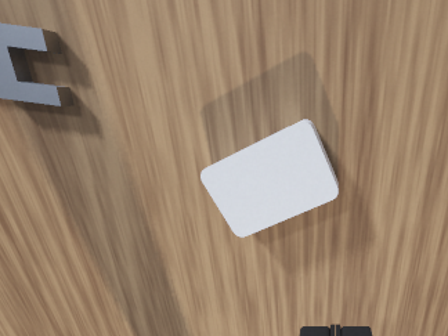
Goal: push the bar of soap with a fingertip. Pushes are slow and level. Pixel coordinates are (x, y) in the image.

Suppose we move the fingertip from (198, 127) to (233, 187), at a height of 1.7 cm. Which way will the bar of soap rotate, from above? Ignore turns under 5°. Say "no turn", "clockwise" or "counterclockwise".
counterclockwise
